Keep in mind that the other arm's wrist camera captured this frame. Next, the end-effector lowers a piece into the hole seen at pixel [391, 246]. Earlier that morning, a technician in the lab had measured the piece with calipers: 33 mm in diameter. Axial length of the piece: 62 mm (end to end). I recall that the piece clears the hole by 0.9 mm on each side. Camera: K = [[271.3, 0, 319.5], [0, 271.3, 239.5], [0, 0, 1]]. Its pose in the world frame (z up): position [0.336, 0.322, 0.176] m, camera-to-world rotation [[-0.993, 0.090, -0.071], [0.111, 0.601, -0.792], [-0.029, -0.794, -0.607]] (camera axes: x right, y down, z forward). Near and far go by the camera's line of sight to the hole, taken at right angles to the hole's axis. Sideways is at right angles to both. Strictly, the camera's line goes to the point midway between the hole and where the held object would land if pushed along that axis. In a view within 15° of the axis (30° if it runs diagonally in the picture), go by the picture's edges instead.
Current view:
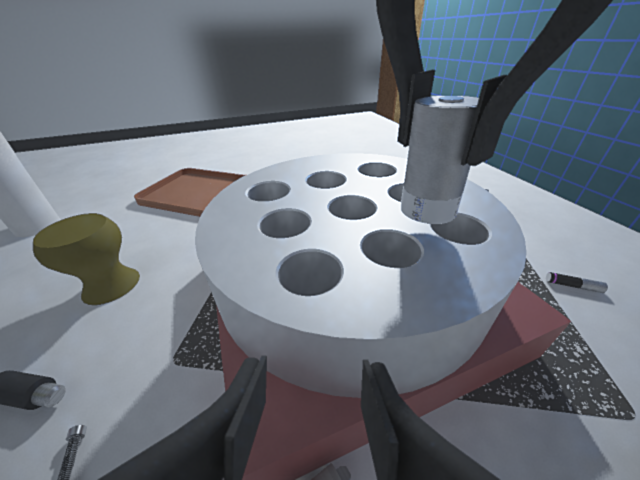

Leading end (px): (427, 210)
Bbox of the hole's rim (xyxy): [361, 229, 421, 266]
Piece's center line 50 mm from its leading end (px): (445, 124)
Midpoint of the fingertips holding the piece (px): (440, 151)
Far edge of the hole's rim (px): (395, 230)
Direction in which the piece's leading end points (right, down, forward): [0.05, 0.81, 0.58]
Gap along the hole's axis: 1.32 cm
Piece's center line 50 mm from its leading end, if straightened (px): (448, 125)
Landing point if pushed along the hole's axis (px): (423, 227)
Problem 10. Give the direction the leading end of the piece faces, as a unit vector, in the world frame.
[-0.02, 0.03, -1.00]
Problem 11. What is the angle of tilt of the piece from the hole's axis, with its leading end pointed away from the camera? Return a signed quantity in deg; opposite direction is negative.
-1
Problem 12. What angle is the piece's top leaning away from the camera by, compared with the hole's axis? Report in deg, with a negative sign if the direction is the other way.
1
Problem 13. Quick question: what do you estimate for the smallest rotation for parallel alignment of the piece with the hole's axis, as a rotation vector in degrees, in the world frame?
[-2, -1, 0]
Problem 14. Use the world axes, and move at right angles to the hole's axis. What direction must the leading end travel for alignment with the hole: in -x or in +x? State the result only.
+x
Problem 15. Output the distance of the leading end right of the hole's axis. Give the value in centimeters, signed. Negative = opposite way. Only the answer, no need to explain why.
1.64
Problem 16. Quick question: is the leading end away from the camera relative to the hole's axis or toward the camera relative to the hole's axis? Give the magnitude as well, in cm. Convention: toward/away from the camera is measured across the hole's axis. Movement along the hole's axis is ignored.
Away, 2.62 cm
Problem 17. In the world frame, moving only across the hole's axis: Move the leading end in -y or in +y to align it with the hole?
+y
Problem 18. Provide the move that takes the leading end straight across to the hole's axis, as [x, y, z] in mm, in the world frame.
[26.6, 15.8, 0.0]
